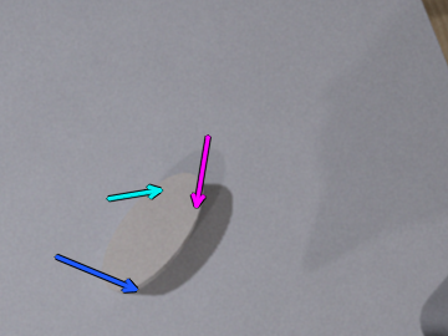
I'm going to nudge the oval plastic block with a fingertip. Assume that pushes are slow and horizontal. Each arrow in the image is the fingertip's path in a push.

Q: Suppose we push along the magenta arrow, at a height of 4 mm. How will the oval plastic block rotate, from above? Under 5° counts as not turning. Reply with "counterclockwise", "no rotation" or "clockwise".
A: clockwise
